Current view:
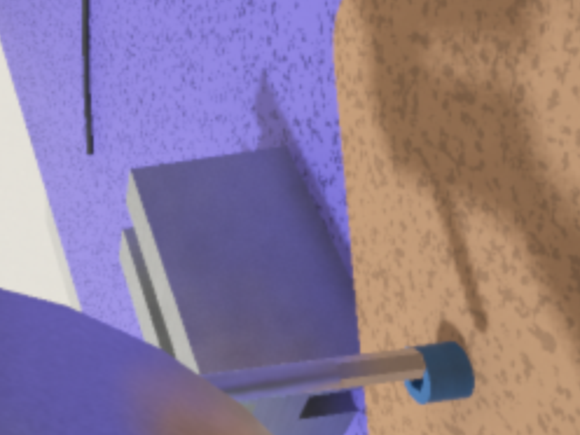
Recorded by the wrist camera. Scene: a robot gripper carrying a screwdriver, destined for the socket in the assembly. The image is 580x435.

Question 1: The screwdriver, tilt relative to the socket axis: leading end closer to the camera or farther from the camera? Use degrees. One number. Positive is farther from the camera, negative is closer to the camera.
-1.7

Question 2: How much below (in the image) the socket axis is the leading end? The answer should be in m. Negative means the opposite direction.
-0.001

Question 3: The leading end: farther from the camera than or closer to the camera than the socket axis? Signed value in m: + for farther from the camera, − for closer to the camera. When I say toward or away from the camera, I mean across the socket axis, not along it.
-0.008

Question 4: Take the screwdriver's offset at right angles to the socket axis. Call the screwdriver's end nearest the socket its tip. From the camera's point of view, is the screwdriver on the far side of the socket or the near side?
The near side

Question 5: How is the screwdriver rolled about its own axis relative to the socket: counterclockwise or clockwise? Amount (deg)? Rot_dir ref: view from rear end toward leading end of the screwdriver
Can't tell exactly from this view: probably between 26.0° clockwise and 7.0° counterclockwise. I'd look again from closer, or from another side.
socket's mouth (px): (414, 375)
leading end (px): (419, 362)
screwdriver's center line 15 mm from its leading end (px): (291, 378)
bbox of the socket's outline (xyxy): [406, 359, 423, 391]
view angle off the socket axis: 65.5°
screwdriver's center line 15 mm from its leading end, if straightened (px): (293, 380)
